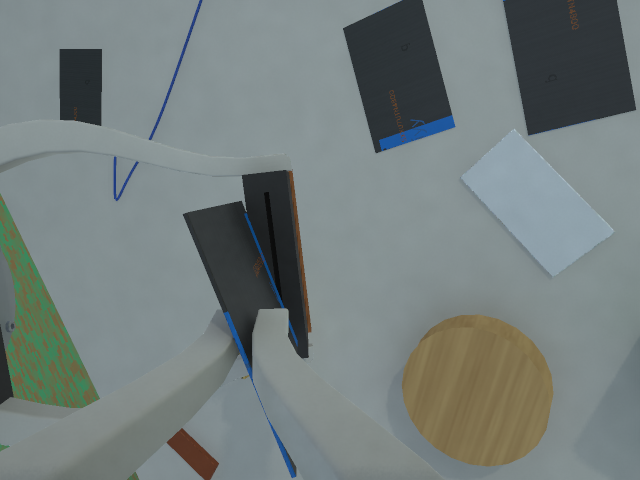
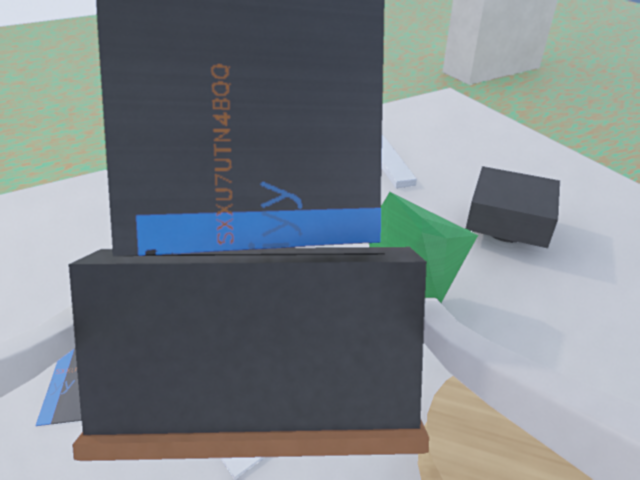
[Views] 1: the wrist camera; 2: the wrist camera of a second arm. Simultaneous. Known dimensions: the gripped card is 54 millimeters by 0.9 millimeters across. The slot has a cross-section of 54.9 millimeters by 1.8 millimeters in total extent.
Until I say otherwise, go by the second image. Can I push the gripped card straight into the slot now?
Not yet. Twist the gripped card 14.3° clockwise, as seen from its tail end. Shift the gripped card 1 mm left and 3 mm away from the camera. Then slide it straight in.
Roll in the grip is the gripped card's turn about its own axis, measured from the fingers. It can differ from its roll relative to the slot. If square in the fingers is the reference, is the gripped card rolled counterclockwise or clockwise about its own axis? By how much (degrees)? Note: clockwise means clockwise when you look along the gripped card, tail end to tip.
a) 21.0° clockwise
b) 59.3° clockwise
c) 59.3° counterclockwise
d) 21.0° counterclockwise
d
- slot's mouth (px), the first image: (275, 268)
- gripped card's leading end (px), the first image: (268, 272)
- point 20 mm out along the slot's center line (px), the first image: (272, 278)
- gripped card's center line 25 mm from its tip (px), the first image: (263, 285)
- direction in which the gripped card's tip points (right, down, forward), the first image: [-0.05, -0.10, 0.99]
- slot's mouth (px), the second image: (253, 254)
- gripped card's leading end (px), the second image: (256, 249)
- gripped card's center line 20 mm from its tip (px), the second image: (254, 148)
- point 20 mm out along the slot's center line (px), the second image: (251, 157)
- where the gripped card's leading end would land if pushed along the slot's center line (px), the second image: (256, 257)
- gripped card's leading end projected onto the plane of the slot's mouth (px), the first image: (269, 271)
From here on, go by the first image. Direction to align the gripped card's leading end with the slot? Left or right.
right
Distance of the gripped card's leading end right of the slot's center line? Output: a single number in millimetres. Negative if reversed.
-2
